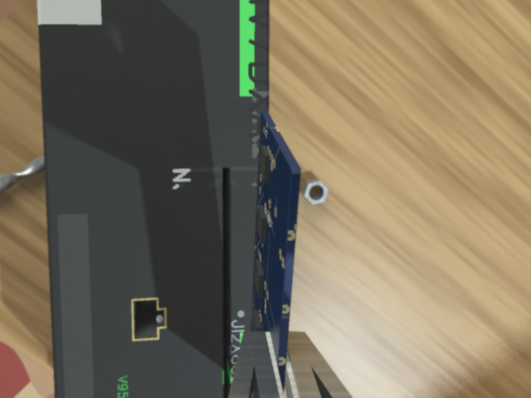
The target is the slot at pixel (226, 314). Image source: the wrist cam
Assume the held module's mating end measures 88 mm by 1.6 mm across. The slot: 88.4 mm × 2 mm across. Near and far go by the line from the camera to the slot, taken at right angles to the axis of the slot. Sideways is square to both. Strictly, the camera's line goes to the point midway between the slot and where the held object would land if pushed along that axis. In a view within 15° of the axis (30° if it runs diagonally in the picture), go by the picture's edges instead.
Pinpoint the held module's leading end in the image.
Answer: (256, 273)
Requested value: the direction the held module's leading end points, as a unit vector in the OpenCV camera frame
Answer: [0.00, -0.30, 0.95]
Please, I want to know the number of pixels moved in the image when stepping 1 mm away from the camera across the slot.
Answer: 3.2
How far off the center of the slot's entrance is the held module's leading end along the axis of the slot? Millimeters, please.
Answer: 15 mm
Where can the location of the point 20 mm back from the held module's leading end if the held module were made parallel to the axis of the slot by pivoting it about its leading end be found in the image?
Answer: (277, 312)
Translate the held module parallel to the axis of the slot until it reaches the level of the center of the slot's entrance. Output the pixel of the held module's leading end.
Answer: (243, 251)
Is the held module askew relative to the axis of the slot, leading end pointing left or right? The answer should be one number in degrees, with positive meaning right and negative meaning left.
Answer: 10
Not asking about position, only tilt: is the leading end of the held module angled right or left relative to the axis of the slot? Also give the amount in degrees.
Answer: Right, 10°
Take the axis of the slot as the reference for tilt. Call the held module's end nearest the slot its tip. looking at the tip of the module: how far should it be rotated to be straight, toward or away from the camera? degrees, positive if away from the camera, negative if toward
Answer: +9°
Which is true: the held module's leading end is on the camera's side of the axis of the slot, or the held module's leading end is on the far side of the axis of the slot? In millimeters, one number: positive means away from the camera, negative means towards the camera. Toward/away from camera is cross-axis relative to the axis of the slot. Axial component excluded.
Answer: -16
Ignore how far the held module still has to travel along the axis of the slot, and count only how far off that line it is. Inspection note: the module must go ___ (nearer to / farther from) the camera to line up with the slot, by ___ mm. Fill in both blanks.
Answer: Farther from, 16 mm
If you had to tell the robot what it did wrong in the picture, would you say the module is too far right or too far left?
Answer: I'd say it's too far right.
